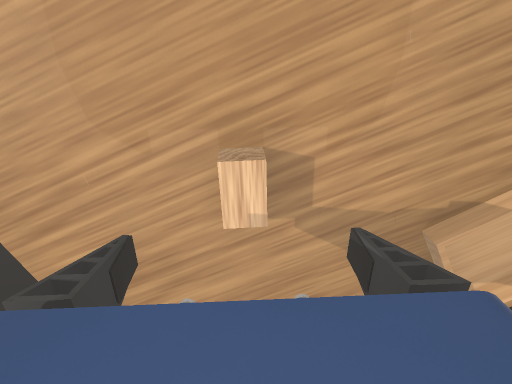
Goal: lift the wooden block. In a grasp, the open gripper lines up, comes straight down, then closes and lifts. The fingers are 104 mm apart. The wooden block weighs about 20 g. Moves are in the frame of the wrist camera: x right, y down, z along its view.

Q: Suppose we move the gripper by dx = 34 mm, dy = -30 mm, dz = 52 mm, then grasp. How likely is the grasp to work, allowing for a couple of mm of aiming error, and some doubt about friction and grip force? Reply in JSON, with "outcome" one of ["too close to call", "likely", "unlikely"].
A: {"outcome": "too close to call"}
